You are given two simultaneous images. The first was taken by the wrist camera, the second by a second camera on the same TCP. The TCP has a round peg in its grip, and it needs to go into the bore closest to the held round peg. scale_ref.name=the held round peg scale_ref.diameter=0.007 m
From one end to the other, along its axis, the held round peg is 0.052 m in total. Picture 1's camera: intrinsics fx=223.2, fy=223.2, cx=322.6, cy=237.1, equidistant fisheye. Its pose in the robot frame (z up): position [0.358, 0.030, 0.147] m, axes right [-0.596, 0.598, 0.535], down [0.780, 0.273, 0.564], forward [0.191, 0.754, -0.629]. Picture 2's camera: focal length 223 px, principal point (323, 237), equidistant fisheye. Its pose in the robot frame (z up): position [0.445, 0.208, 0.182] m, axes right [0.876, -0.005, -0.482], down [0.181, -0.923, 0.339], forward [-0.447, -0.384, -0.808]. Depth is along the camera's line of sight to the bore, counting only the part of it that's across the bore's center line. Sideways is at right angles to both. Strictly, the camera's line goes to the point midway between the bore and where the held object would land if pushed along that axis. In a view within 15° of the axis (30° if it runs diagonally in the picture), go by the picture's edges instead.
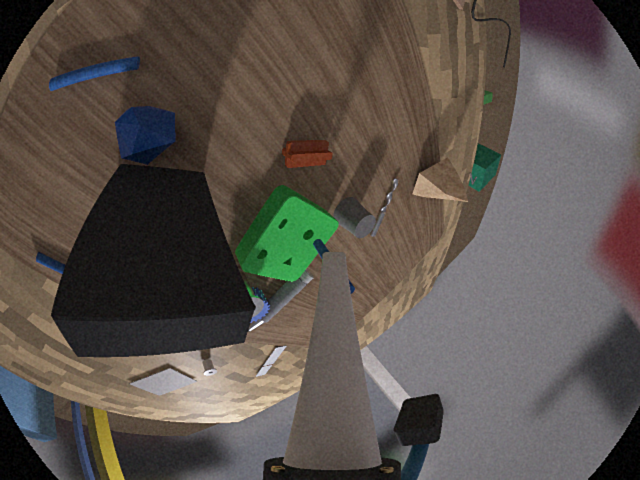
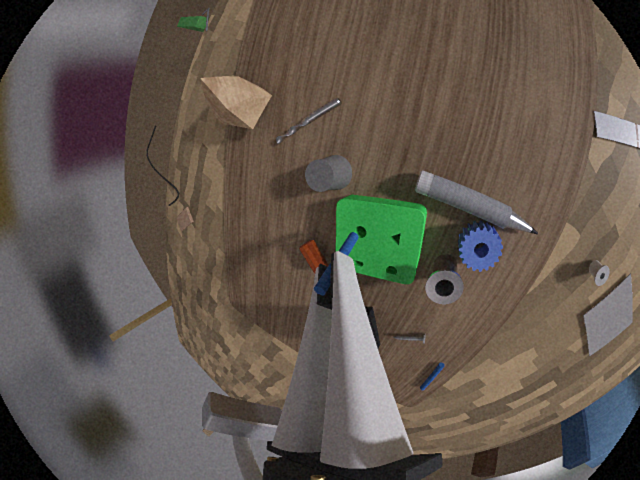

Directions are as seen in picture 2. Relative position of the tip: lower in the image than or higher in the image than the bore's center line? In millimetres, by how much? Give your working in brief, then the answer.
Tip at (353, 236), bore at (360, 232)
Gap along the axis ≈ 11.5 mm
Pushed straight in, it lands at (359, 231)
Its miss has a component of 0.8 px toward the top of the picture
Scale that way ≈ 1.26 px/mm
Offset = 0.8 / 1.26 = 0.6 mm
=> Higher, 0.6 mm

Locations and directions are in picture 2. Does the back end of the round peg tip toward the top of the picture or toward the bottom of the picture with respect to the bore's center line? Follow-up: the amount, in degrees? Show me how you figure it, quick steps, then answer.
Tip at (353, 236)
50 mm back along its center line: (321, 288)
If it were straight, that would be at (318, 268)
The difference has a component of 21.0 px toward the bottom of the picture
At about 1.56 px/mm, that's 21.0 / 1.56 = 13.5 mm
Its back end leans asin(13.5 / 50) = 16° that way, so its tip points toward the top of the picture
=> Down, 16°
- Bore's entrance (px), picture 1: (308, 234)
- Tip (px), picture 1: (317, 243)
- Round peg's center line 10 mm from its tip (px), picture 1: (322, 250)
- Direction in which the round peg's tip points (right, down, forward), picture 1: [-0.35, -0.48, 0.81]
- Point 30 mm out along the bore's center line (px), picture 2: (344, 247)
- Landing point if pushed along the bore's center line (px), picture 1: (309, 234)

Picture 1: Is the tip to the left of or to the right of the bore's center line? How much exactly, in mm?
Right, 1.0 mm
